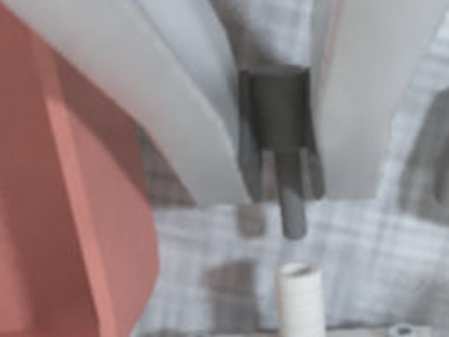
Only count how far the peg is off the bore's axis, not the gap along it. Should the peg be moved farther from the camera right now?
No

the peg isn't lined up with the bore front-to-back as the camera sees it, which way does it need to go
forward, toward the camera

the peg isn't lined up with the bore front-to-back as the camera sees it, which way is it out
back, away from the camera
